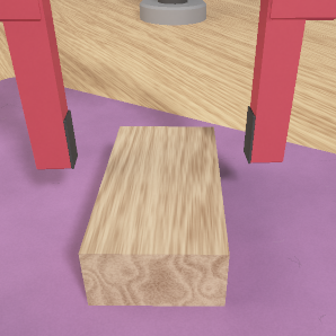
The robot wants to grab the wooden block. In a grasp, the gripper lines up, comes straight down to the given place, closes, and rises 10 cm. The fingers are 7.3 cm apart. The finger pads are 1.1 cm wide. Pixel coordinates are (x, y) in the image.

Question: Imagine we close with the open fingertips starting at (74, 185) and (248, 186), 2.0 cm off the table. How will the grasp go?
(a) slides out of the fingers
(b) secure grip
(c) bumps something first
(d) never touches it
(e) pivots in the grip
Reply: b
